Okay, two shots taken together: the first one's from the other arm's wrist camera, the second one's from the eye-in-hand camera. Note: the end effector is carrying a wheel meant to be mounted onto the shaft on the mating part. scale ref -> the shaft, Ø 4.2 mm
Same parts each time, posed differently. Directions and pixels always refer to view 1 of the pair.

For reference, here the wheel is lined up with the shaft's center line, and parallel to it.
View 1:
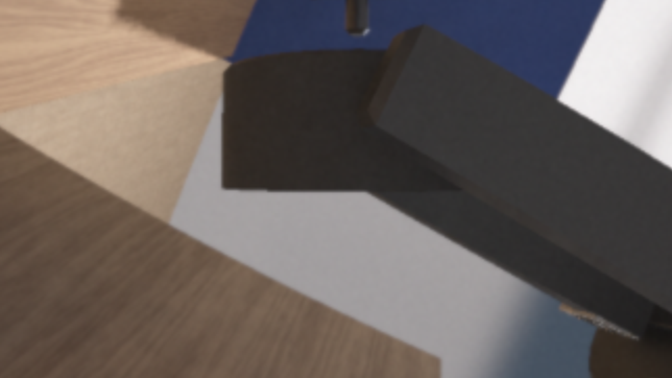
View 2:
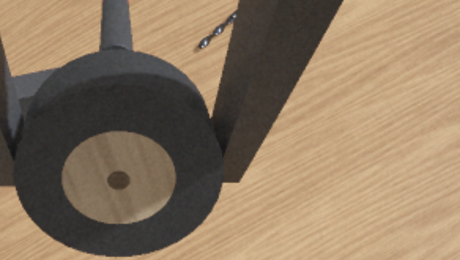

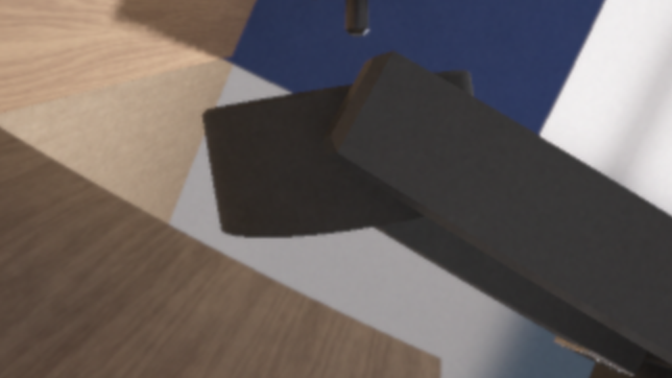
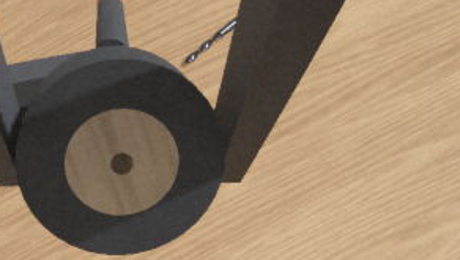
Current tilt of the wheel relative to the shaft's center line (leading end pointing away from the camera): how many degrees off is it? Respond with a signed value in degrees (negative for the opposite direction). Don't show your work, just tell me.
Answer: -6
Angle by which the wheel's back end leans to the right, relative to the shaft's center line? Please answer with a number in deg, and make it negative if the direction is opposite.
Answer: 9
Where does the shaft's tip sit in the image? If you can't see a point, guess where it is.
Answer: (356, 34)

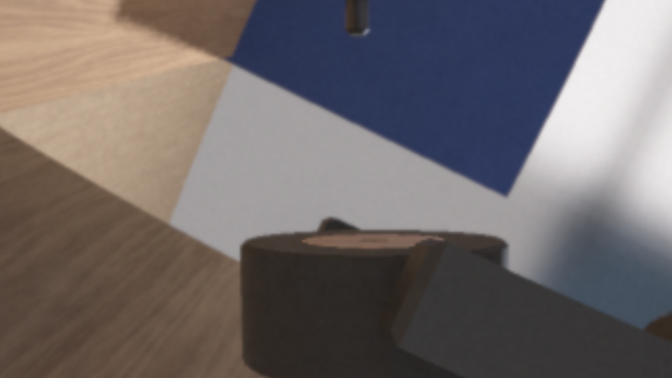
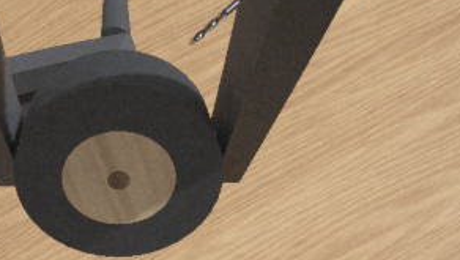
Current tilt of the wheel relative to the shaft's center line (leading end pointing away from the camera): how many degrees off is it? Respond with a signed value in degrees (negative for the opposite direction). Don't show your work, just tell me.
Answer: 0
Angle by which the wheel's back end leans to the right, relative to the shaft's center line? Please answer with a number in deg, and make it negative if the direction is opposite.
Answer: 0
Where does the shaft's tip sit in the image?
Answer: (356, 34)

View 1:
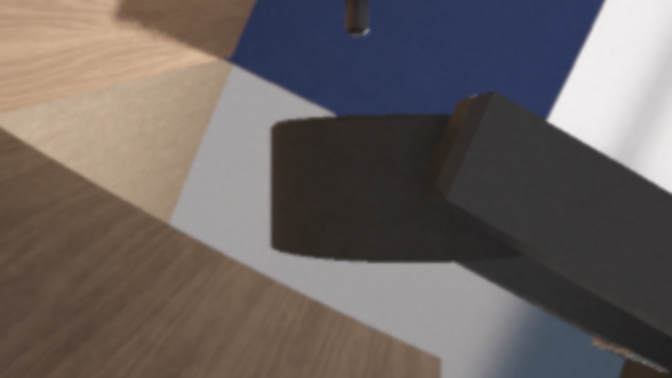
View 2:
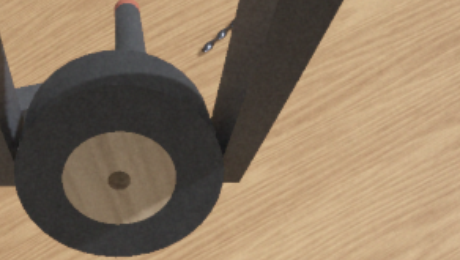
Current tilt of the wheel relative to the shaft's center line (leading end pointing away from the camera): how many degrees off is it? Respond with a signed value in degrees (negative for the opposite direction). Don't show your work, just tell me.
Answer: 0
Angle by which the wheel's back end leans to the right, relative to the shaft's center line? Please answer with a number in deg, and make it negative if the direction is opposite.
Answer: 0
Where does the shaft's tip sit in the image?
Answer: (356, 34)
